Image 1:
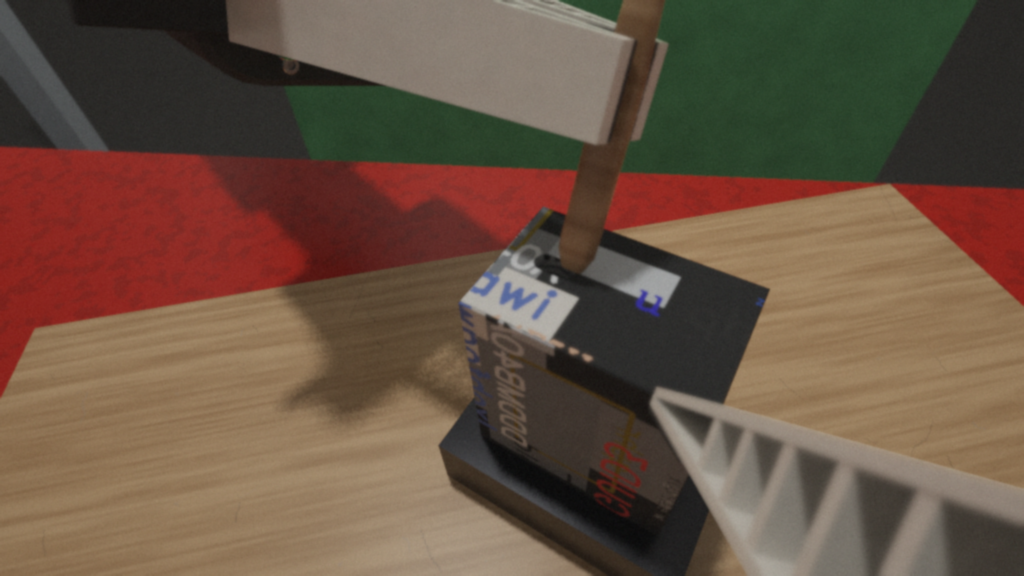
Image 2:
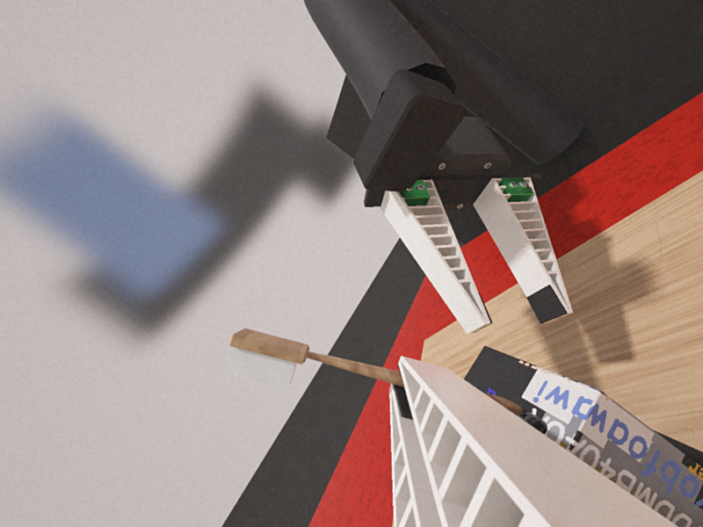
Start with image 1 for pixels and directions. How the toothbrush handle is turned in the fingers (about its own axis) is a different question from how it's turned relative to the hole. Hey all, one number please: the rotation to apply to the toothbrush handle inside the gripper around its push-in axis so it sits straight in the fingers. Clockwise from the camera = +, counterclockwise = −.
16°
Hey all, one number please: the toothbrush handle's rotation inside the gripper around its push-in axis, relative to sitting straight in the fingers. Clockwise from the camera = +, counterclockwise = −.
-16°
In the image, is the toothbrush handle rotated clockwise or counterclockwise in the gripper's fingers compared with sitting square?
counterclockwise
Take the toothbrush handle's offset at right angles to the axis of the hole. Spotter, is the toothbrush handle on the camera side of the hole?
Yes
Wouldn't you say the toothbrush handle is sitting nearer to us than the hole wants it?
Yes
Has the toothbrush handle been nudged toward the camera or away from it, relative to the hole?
Toward it
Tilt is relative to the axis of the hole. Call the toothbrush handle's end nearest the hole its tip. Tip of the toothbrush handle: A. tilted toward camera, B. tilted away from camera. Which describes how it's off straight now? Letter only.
A
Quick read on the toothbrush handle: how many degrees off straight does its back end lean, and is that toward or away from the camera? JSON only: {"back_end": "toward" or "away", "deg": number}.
{"back_end": "away", "deg": 18}
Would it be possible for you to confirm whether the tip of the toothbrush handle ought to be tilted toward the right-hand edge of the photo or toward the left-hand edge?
It ought to be tilted toward the right-hand edge.
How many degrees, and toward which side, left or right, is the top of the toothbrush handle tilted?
10 degrees, right
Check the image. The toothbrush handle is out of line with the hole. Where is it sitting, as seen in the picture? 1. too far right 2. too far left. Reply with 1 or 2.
1
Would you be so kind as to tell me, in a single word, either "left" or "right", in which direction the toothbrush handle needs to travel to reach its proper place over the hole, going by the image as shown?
left
